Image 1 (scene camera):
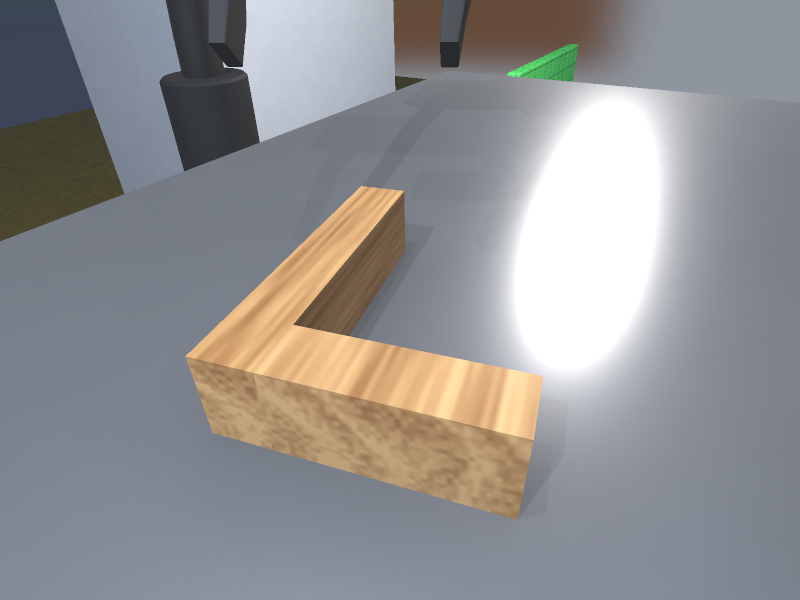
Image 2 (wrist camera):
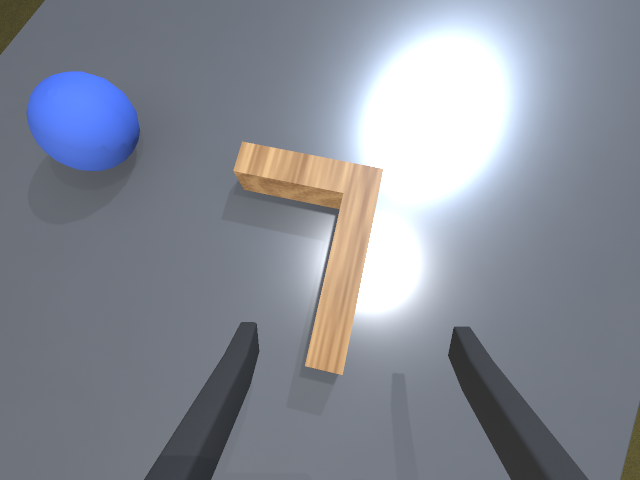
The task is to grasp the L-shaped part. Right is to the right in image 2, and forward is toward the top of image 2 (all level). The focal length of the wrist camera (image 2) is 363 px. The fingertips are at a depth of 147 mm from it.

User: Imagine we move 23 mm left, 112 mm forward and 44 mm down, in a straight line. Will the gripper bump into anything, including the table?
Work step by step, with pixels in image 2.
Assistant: Path of the gripper's tip: [353, 340] to [305, 146]
Height above the table: 90 mm to 46 mm
Nothing is in the way.
Answer: No.
